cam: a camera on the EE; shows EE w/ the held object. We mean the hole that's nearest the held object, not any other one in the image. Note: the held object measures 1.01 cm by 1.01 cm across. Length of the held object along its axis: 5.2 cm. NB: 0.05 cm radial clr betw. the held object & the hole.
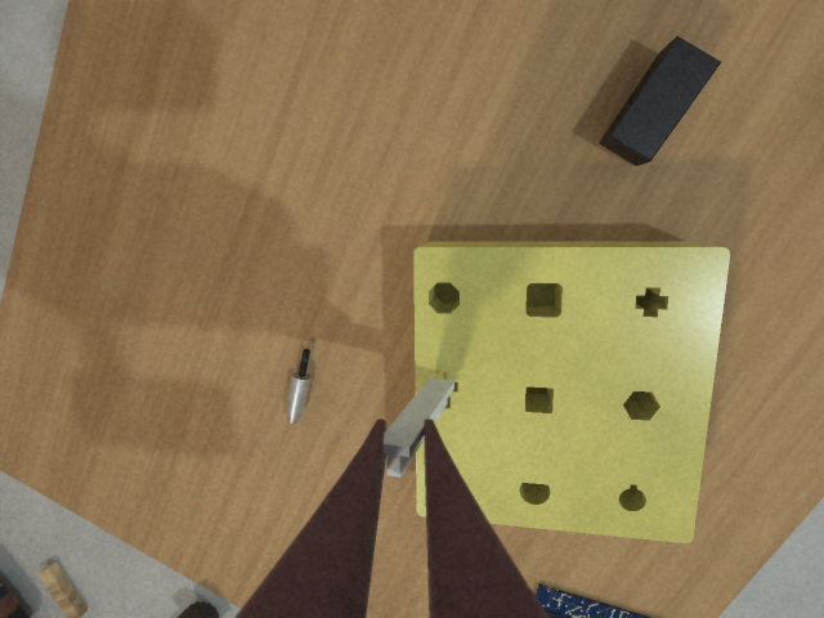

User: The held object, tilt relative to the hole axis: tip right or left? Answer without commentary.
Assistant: Right

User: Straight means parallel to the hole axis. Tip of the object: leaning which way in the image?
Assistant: Right

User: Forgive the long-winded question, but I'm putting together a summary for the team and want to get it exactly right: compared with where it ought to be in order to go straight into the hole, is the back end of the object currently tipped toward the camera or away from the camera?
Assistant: Away

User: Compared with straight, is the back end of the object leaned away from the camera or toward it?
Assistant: Away from the camera

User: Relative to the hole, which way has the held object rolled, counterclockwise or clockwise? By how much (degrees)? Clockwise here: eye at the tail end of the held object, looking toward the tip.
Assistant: 0.0°

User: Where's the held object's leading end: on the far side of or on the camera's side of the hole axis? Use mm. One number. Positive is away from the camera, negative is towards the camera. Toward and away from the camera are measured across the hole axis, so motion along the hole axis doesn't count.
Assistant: -3.5
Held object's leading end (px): (442, 391)
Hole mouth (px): (443, 394)
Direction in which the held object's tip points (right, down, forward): [0.33, -0.22, 0.92]
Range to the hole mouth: 19.2 cm
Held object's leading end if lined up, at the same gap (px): (442, 399)
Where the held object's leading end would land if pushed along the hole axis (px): (443, 386)
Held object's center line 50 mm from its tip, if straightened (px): (423, 456)
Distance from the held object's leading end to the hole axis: 3.6 mm
